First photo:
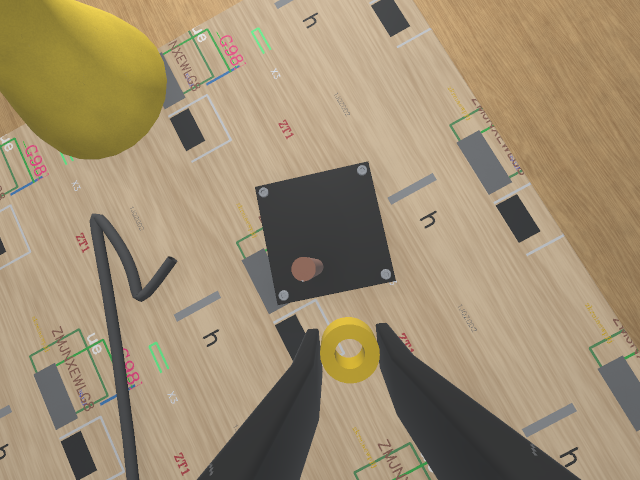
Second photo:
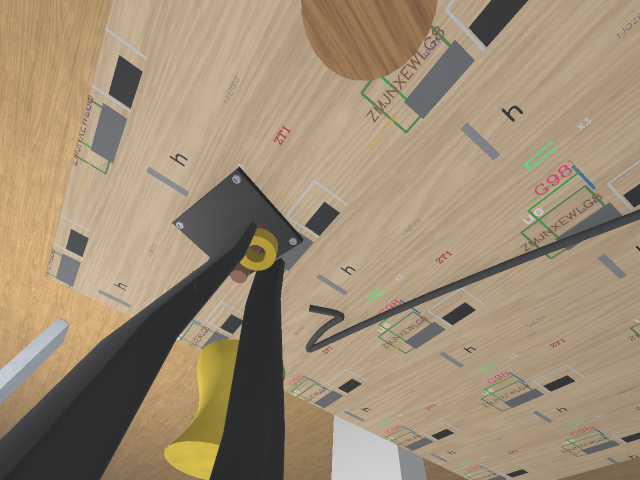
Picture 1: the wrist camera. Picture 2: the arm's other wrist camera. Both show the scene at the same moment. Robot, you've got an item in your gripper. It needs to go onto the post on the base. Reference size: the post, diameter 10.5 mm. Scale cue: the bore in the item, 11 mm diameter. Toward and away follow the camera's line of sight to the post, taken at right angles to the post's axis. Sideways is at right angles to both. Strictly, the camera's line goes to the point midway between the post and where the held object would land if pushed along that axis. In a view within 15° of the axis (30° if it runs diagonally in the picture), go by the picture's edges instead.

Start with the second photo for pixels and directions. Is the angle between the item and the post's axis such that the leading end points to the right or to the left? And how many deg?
left, 2 deg

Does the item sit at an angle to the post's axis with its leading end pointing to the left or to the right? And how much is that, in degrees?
left, 2 deg

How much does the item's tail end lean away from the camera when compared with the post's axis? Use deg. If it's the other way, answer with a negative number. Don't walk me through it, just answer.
-5

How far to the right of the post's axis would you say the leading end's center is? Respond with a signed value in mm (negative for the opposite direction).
+2.6

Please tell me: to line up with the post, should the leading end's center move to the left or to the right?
left

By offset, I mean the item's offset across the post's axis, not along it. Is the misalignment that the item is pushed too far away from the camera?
No

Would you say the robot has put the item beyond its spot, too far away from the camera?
No
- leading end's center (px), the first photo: [348, 343]
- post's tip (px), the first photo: [303, 269]
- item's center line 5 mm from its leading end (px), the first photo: [349, 348]
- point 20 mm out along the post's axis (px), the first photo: [296, 270]
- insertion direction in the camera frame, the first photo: [0.06, 0.08, 0.99]
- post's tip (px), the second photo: [238, 276]
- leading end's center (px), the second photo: [259, 244]
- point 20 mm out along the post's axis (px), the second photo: [227, 298]
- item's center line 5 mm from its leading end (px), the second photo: [257, 249]
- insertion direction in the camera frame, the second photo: [0.08, -0.53, 0.85]
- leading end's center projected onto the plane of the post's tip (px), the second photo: [261, 239]
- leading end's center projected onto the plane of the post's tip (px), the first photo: [347, 339]

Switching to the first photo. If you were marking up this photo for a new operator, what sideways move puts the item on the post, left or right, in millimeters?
Left, 18.8 mm

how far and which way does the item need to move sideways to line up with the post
18.8 mm left
